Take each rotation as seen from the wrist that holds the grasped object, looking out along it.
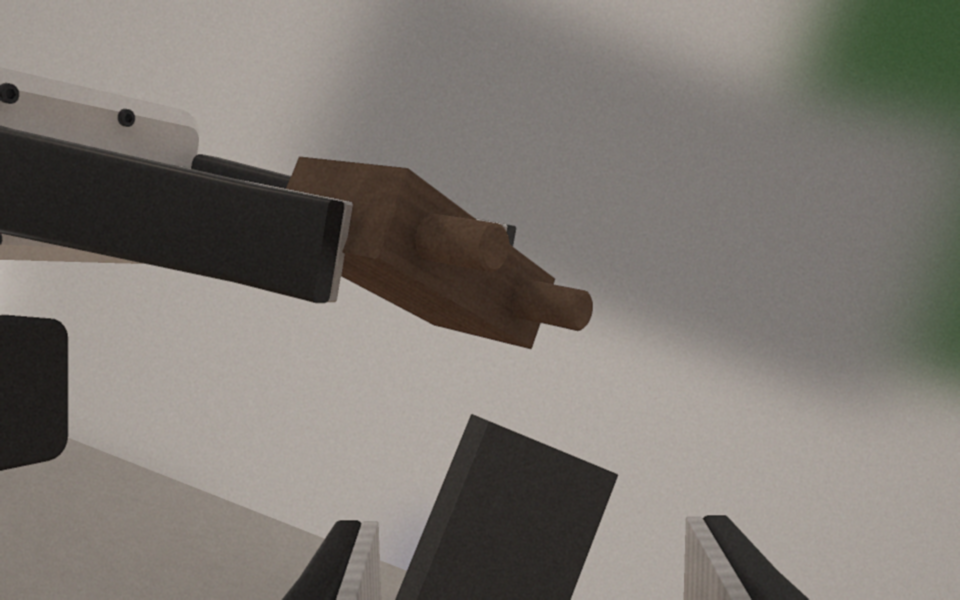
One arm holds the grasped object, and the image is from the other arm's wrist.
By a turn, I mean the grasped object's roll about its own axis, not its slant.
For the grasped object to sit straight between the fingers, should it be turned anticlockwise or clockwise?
Clockwise
